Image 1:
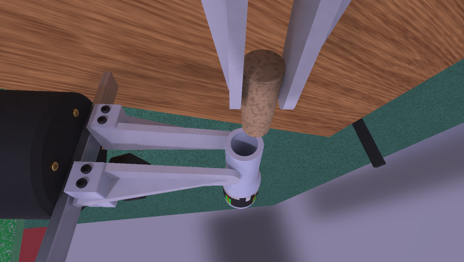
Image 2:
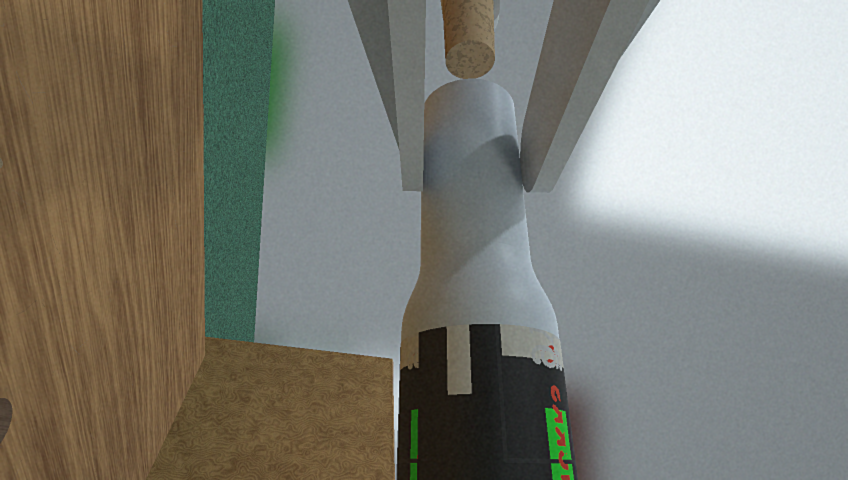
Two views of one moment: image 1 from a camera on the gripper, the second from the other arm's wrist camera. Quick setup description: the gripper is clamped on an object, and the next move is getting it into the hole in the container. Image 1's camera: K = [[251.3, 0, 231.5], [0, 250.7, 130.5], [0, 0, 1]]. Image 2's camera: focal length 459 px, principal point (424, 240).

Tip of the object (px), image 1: (255, 125)
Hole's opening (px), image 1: (244, 143)
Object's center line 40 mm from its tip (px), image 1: (262, 65)
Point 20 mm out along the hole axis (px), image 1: (245, 125)
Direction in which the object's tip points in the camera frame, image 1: [0.02, 0.51, 0.86]
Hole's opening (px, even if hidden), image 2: (467, 112)
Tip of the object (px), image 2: (470, 60)
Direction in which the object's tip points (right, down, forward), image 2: [-0.01, 0.90, -0.44]
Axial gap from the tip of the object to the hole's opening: 23.2 mm
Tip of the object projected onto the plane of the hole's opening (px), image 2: (473, 125)
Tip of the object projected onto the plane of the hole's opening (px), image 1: (252, 146)

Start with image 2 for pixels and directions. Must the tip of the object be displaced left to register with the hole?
Yes

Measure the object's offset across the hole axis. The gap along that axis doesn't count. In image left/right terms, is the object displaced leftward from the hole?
No

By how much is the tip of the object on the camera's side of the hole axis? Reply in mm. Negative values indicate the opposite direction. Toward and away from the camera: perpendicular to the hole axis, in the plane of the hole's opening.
-5.0

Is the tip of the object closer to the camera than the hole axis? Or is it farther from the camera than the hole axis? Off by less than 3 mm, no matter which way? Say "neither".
Farther

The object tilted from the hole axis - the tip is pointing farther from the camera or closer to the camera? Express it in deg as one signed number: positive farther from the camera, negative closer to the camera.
+1

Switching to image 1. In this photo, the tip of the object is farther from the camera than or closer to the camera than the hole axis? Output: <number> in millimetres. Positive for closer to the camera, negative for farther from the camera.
+1.3

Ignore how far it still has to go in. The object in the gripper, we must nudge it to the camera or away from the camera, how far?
Away from the camera, 1.3 mm.

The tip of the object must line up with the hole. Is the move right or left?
Left

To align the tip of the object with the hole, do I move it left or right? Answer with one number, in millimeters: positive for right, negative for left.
-5.0
